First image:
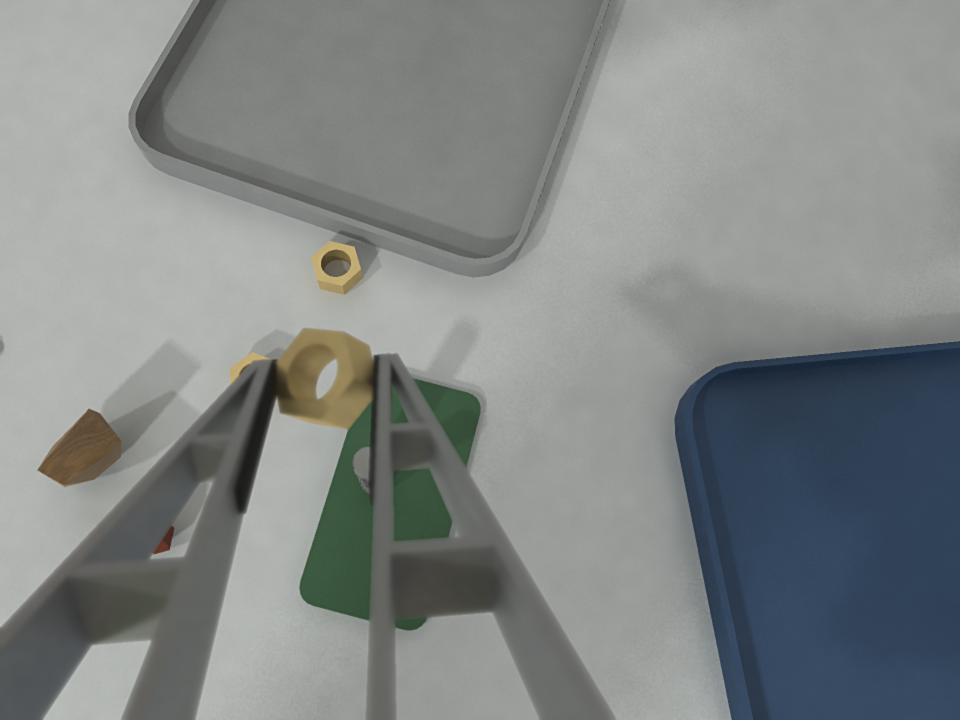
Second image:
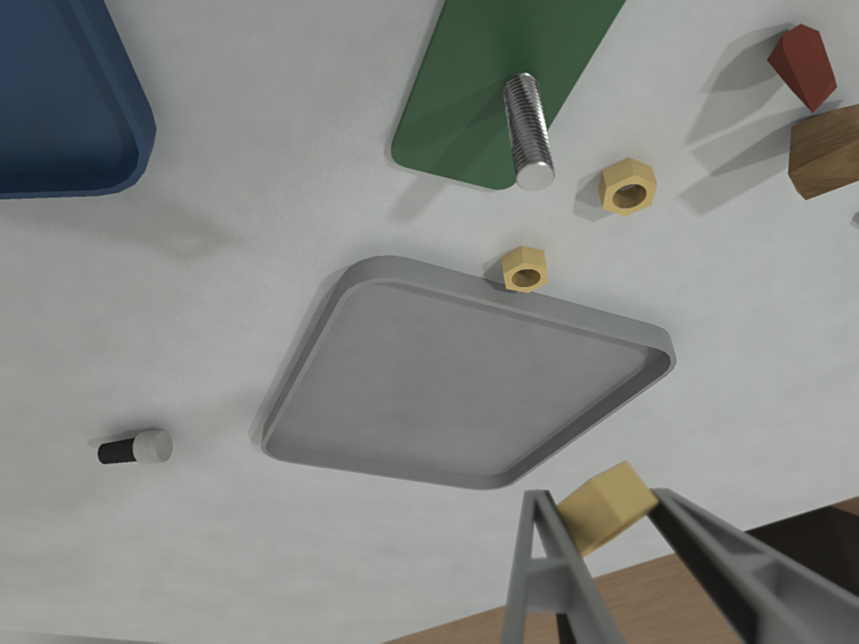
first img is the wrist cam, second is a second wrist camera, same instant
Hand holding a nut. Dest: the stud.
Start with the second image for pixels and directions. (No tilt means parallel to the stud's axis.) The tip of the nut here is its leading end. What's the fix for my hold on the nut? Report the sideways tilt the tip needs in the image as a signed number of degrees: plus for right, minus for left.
27°

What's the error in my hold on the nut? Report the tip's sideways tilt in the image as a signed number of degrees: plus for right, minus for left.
-27°

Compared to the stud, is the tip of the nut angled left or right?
Left.

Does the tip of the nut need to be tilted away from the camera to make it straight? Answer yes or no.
yes
